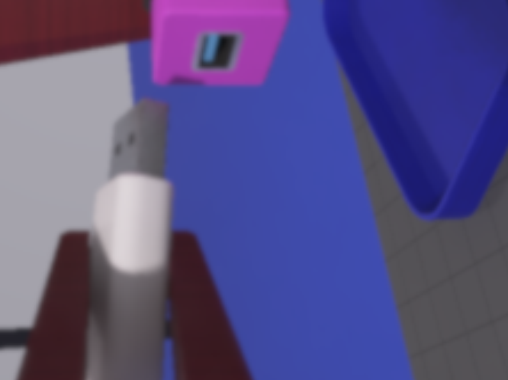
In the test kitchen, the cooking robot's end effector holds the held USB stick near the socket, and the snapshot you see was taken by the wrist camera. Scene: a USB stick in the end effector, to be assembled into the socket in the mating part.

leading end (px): (140, 112)
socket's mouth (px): (216, 52)
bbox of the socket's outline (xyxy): [197, 34, 238, 68]
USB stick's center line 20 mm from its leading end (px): (130, 241)
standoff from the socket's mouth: 8 mm
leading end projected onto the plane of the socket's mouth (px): (140, 68)
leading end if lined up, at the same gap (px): (219, 97)
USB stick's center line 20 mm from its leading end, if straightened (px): (143, 243)
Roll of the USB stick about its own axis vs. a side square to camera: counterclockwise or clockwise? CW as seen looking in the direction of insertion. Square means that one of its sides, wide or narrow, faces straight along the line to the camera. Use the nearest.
clockwise
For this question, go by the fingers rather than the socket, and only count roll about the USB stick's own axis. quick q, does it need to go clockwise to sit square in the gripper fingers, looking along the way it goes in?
no
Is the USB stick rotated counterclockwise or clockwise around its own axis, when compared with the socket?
clockwise
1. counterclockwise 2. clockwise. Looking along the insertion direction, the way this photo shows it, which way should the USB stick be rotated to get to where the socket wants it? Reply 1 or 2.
1
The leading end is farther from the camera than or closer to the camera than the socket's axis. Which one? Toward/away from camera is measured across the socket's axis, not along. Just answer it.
farther
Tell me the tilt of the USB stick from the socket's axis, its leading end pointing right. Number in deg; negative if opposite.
5
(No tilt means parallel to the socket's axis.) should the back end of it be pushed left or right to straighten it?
right
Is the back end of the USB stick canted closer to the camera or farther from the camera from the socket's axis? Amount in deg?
2° closer
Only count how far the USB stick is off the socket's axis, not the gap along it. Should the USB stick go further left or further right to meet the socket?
right
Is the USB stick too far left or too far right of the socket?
left
